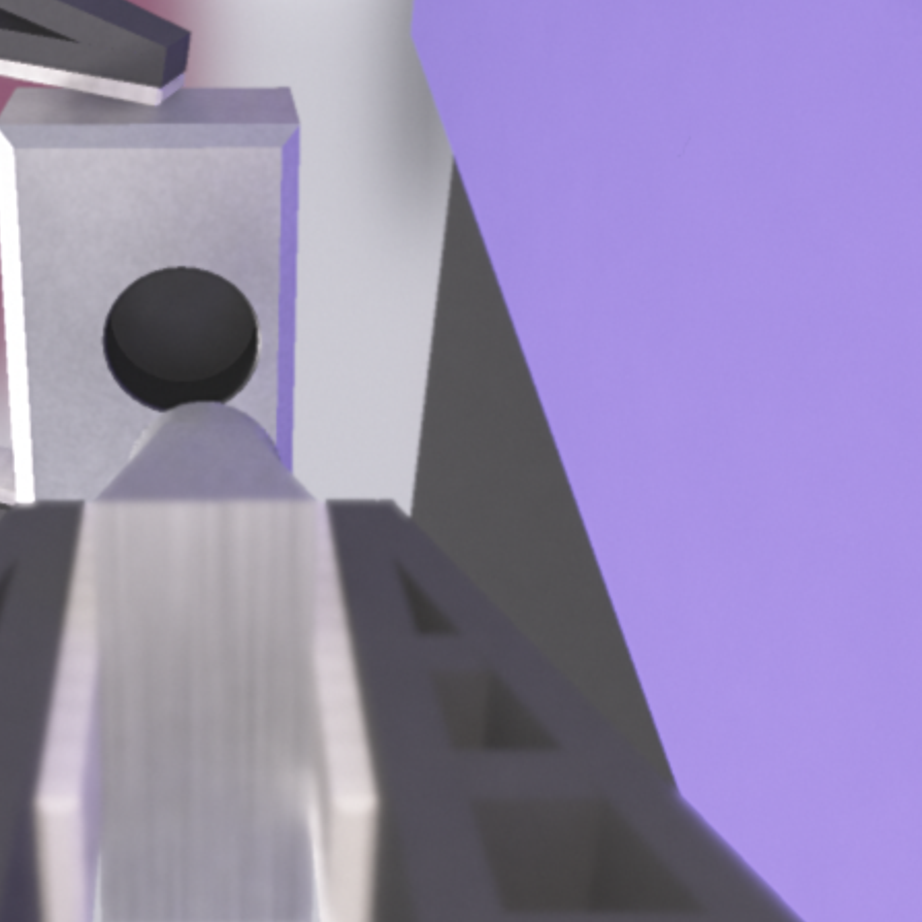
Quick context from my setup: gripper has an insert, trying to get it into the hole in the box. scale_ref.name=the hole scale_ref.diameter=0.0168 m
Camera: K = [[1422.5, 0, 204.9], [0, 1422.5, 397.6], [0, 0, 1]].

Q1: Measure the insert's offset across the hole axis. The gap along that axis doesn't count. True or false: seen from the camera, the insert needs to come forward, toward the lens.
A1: True
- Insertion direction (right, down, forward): [0.00, -0.40, 0.92]
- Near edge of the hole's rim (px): (183, 269)
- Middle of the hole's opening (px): (182, 342)
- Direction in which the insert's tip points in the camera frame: [0.00, -0.19, 0.98]
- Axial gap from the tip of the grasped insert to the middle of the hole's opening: 24.8 mm
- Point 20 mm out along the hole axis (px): (179, 417)
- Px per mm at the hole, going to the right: 9.1
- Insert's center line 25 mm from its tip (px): (205, 557)
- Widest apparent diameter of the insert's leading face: 148 px
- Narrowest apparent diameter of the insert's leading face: 143 px
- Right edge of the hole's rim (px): (258, 343)
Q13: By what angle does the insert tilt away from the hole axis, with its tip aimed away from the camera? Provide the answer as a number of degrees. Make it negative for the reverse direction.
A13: 12
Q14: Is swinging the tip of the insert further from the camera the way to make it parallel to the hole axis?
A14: No
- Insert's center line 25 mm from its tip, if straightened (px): (205, 620)
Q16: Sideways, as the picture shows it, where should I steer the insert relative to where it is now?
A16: Further left
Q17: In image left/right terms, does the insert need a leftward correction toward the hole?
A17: Yes
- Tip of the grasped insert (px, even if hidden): (204, 476)
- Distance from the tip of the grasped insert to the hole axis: 4.7 mm
